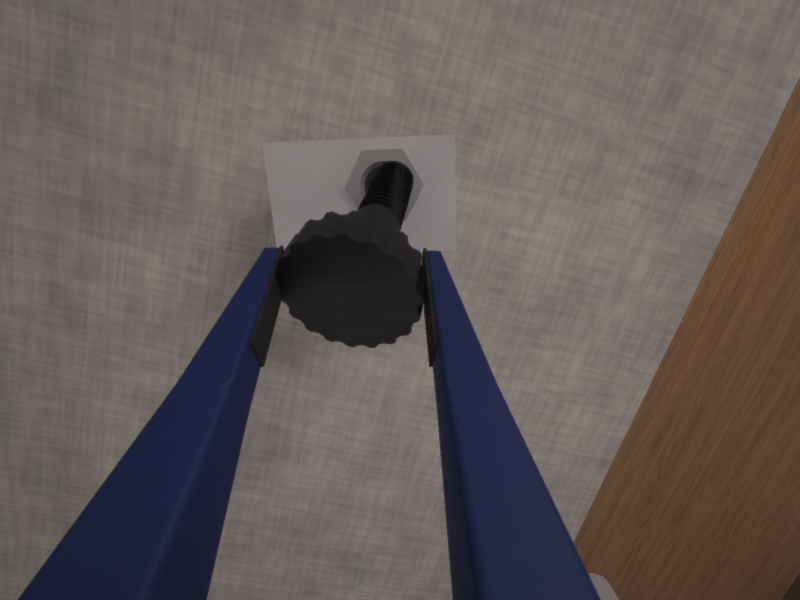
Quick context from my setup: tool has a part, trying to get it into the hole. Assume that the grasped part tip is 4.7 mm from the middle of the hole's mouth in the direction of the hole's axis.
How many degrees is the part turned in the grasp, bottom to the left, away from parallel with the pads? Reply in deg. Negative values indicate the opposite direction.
-11

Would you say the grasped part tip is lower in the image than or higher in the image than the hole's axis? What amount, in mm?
higher, 3.1 mm

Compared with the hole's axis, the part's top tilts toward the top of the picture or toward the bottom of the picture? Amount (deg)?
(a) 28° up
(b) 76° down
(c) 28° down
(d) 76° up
c

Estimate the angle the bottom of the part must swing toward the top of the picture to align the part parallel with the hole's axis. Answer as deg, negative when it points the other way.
-28

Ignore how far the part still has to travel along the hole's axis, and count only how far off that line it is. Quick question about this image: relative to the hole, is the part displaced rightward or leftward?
It's displaced rightward.

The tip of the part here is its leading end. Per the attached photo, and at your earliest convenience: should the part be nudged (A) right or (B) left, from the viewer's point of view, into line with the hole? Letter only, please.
B

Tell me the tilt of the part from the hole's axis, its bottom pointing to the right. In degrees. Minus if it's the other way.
11

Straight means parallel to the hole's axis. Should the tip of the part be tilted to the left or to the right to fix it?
The tip should be tilted to the left.
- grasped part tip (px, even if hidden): [395, 179]
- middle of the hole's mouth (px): [384, 186]
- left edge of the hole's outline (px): [364, 186]
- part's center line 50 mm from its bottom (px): [374, 231]
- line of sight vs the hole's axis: 4°
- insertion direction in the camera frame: [-0.05, -0.25, 0.97]
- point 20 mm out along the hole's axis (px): [384, 183]
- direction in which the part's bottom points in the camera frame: [0.16, -0.67, 0.73]
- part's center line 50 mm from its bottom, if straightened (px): [400, 168]
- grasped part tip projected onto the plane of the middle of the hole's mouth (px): [394, 180]
